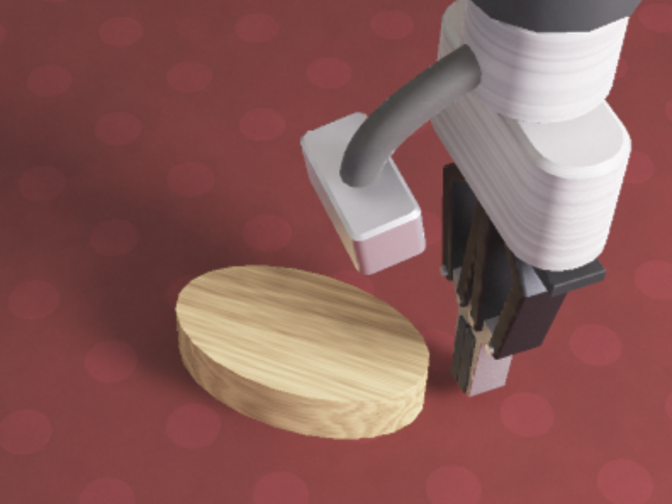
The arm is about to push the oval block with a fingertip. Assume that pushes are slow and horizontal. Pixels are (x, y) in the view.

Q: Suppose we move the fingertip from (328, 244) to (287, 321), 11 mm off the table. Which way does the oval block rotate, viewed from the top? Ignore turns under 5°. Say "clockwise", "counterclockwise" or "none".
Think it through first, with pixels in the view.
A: In the view, it goes mostly down.
The center of mass is at (300, 350).
The push's line passes left of the center of mass.
Pushing down, left of the center of mass, turns it counterclockwise.
Answer: counterclockwise
